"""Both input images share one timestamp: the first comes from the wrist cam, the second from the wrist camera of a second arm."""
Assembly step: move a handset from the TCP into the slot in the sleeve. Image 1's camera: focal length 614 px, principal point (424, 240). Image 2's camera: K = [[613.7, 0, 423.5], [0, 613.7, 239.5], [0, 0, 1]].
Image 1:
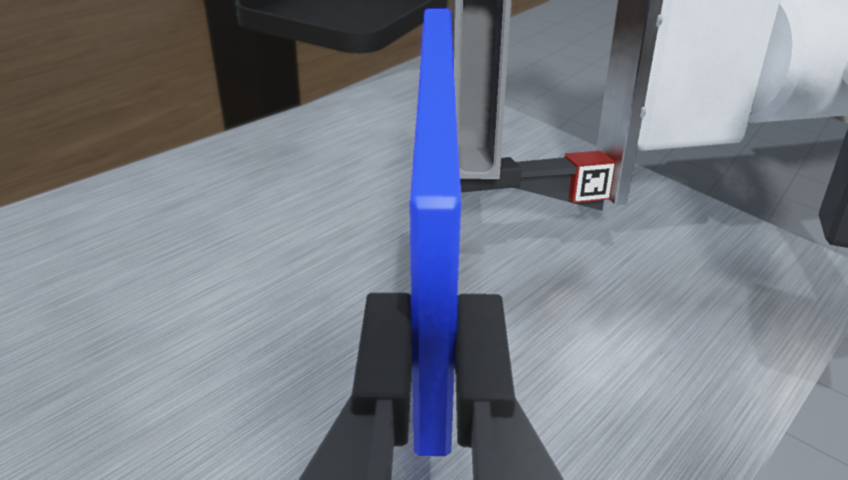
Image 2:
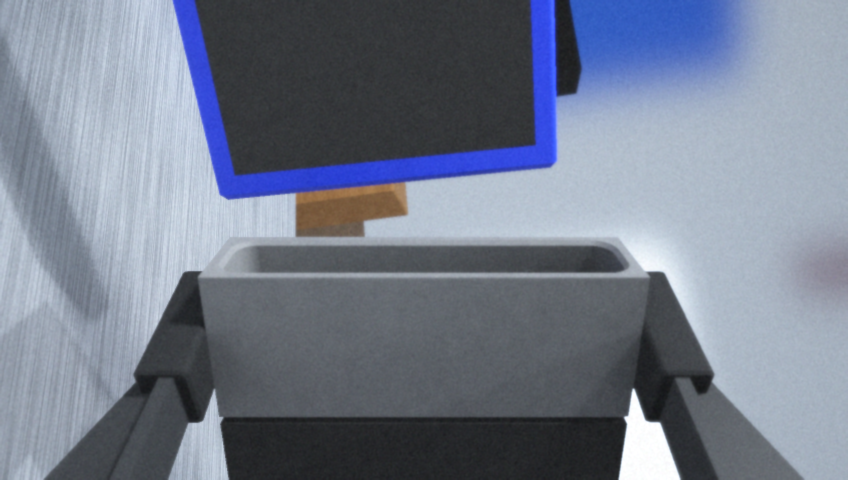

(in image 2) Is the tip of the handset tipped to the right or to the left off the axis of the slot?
right

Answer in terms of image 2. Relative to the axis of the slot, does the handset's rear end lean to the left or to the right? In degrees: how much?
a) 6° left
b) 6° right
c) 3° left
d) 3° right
a

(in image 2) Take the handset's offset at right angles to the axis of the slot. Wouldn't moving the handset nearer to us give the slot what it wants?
Yes

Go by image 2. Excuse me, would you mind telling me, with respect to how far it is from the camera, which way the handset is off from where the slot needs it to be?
Too far from the camera
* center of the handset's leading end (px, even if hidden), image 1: (436, 106)
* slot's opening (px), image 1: (479, 79)
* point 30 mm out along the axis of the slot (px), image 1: (484, 103)
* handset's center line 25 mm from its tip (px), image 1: (436, 138)
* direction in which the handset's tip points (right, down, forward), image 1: [0.02, -0.57, 0.82]
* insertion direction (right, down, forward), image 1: [0.03, -0.48, 0.88]
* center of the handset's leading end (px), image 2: (388, 179)
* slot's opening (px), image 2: (424, 255)
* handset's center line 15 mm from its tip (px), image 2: (378, 103)
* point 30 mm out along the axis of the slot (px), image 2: (424, 85)
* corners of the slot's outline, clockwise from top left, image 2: (239, 241), (608, 241), (630, 271), (217, 271)
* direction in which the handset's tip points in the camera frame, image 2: [0.10, 0.92, 0.38]
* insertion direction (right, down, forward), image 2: [0.00, 0.93, 0.37]
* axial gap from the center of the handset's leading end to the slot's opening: 9.8 mm
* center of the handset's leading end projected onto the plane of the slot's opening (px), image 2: (389, 226)
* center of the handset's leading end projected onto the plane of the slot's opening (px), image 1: (436, 98)
